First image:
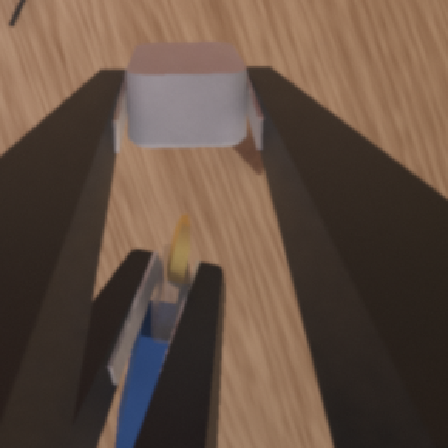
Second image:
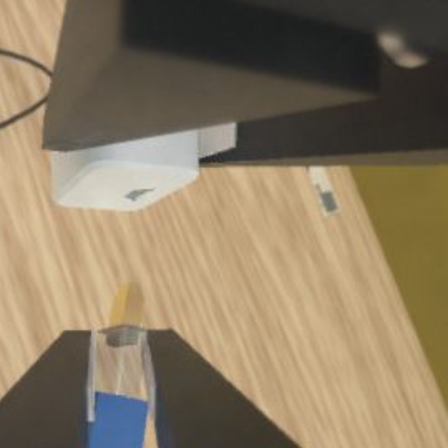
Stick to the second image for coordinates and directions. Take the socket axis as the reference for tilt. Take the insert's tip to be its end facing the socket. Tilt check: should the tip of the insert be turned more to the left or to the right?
left
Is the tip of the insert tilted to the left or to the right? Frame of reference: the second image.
The tip is tilted to the right.
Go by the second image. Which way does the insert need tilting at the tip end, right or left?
Left
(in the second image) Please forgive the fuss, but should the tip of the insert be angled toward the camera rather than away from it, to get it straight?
Yes
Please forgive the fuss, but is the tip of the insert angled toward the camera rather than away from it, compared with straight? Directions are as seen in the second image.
No
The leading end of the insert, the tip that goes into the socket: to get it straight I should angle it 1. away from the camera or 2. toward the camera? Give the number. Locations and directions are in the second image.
2
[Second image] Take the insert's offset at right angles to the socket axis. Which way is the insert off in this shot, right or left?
It's off to the left.
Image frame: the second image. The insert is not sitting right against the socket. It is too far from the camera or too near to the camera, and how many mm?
Too near to the camera, by 8.0 mm.
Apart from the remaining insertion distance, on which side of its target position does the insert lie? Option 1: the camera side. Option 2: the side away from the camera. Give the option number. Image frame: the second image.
1
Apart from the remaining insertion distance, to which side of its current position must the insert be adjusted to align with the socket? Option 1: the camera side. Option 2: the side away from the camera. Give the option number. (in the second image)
2
